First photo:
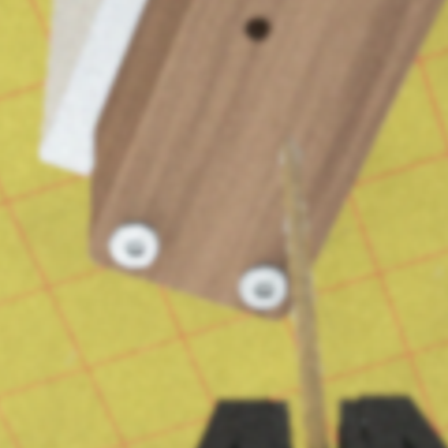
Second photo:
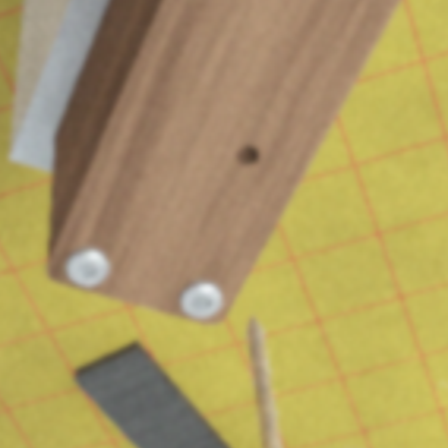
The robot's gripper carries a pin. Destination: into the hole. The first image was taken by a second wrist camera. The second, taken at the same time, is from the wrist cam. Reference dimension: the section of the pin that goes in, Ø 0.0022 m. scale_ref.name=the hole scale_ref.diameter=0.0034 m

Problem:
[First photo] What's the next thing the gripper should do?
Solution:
Swing the pin's rear end 2° right and 6° to the near side, pivoting on its tip. Shift the pin 1 mm left and 2 mm to the far side. Then guide it straight in.
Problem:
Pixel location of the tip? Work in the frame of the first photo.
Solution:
[288, 134]
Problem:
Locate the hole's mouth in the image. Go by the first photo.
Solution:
[257, 29]
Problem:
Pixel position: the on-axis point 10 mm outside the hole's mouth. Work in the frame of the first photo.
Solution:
[263, 62]
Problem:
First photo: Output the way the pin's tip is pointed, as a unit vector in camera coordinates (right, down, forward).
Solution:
[0.00, -0.58, 0.81]
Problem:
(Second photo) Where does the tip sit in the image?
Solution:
[252, 315]
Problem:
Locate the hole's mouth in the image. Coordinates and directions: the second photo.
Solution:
[247, 156]
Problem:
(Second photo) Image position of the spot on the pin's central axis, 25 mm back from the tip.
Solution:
[270, 440]
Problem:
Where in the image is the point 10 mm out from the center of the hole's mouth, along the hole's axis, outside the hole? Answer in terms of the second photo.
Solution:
[251, 198]
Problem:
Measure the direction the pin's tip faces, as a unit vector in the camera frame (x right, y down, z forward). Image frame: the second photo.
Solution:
[-0.05, -0.62, 0.78]
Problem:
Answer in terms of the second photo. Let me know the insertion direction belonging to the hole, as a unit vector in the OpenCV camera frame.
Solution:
[-0.02, -0.70, 0.71]
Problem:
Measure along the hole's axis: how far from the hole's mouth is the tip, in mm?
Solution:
33 mm
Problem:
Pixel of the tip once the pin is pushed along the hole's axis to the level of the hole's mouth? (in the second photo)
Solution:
[238, 166]
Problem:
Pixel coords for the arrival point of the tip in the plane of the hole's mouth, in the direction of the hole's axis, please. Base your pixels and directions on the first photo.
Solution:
[267, 16]
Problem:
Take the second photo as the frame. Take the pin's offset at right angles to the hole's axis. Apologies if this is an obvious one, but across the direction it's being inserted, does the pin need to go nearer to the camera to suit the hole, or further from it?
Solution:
nearer
